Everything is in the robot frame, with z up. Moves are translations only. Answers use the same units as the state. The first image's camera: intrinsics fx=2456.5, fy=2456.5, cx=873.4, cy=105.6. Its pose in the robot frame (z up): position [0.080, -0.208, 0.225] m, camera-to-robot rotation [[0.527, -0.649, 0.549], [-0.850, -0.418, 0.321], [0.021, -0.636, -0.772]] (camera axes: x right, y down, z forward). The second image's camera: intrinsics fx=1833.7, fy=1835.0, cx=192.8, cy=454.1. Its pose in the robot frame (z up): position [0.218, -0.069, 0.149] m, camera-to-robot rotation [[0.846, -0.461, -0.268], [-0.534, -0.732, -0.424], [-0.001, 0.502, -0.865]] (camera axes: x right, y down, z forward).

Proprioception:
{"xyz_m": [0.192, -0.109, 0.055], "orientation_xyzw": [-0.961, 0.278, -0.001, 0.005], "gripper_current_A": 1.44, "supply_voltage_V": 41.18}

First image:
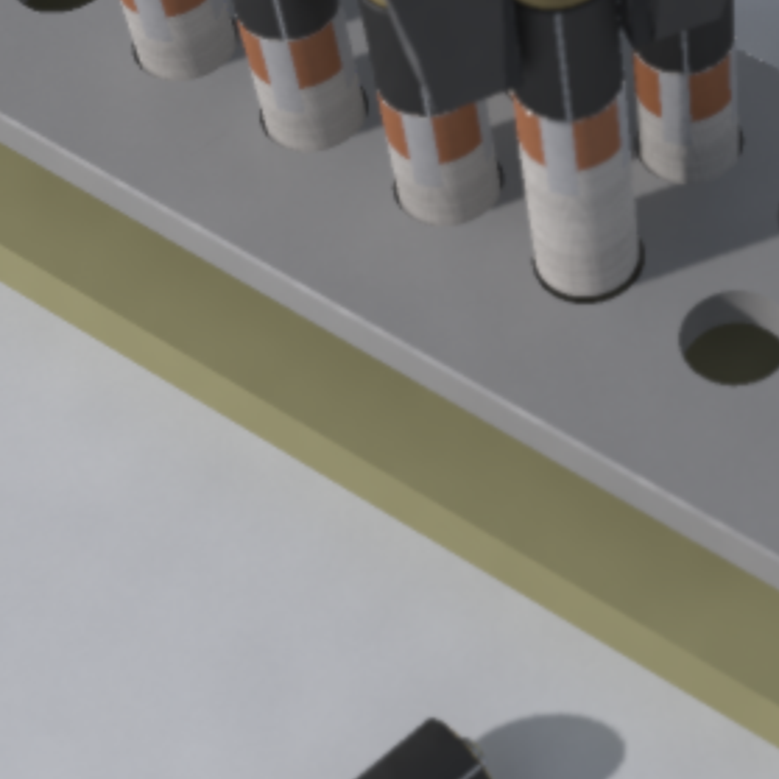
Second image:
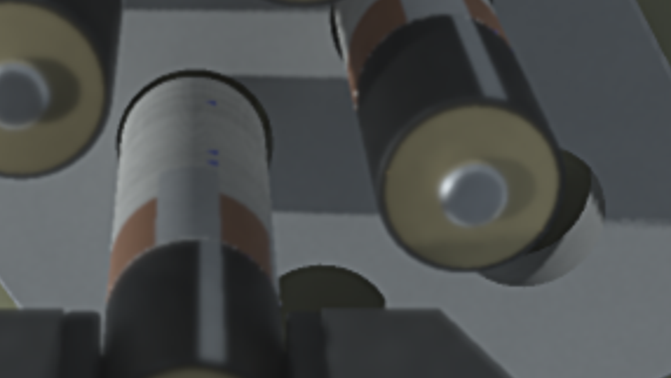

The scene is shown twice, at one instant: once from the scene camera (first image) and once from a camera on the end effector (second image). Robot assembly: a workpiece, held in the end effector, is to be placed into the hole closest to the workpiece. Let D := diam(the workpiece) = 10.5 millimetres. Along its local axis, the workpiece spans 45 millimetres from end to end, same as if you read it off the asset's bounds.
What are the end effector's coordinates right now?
[0.192, -0.109, 0.055]

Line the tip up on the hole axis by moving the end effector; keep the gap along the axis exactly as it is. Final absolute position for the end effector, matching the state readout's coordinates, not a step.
[0.192, -0.109, 0.055]
